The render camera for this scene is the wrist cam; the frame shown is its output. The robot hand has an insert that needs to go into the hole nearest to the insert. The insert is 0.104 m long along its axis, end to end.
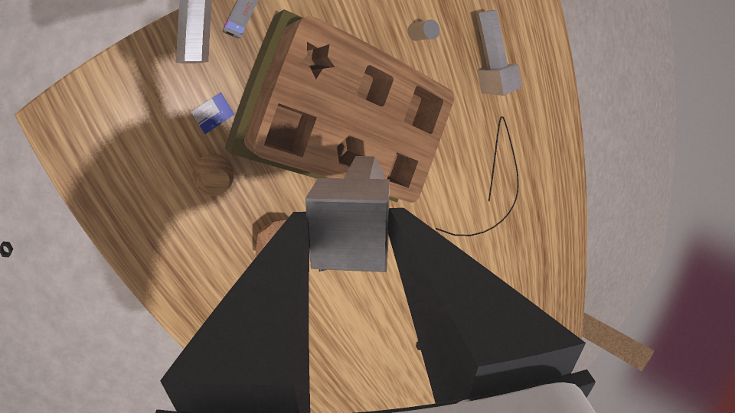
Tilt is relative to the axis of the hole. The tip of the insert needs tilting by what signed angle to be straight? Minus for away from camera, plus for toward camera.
+30°
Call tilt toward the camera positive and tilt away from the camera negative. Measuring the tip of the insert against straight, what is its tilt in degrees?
-30°
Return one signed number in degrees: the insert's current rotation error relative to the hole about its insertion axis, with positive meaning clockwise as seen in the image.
-24
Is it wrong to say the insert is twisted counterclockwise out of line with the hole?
No
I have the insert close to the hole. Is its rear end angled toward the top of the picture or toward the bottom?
Bottom
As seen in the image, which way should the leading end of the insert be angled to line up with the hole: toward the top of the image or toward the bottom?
bottom
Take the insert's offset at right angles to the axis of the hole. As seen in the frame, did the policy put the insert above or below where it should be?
Below
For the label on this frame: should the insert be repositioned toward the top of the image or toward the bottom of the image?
Top
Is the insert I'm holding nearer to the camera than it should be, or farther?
It's nearer than it should be.
